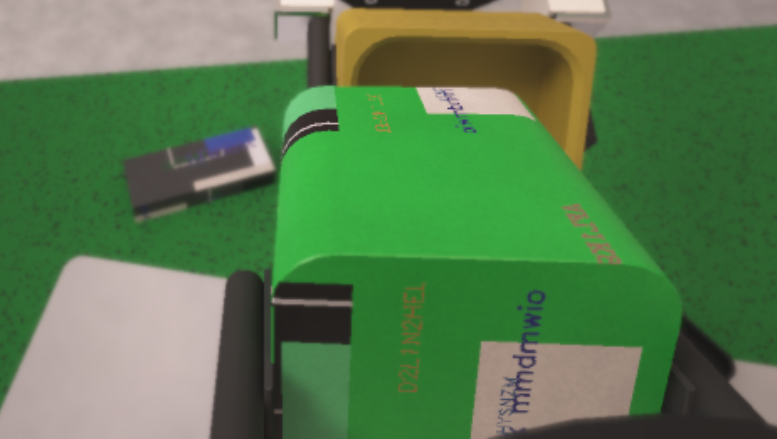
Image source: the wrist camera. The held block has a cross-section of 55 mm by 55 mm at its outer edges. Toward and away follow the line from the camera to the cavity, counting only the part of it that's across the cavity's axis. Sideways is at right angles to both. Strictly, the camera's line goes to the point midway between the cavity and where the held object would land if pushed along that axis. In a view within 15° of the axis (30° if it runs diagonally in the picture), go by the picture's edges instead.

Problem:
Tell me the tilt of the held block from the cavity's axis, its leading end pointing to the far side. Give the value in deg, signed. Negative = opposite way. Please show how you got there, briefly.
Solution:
Leading end at (401, 195)
50 mm back along its center line: (447, 365)
If it were straight, that would be at (459, 339)
The difference has a component of 19.4 px to the far side
At about 5.63 px/mm, that's 19.4 / 5.63 = 3.4 mm
Its rear end leans asin(3.4 / 50) = 4° that way, so its leading end points to the near side
Answer: -4
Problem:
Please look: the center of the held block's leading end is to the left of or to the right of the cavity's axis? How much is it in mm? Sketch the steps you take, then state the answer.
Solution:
Leading end at (401, 195), cavity at (461, 147)
Gap along the axis ≈ 29.7 mm
Pushed straight in, it lands at (381, 147)
Its miss has a component of 69.0 px left
Scale that way ≈ 3.63 px/mm
Offset = 69.0 / 3.63 = 19.0 mm
Answer: Left, 19.0 mm
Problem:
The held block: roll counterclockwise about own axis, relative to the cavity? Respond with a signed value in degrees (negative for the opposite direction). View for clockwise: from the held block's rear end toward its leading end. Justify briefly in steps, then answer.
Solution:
Across its leading end, its midline runs from (283, 192) to (522, 198)
Matched to the cavity, that would run from (283, 190) to (521, 201)
So it's rolled about 1° counterclockwise
Answer: 1
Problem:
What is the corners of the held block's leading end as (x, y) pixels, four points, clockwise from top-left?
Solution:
(283, 85), (536, 88), (509, 297), (283, 289)
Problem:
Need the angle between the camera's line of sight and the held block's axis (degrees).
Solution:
32°
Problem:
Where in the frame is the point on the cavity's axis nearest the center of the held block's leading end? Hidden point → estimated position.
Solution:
(496, 196)
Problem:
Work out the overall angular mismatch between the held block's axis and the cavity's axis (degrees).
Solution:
6°
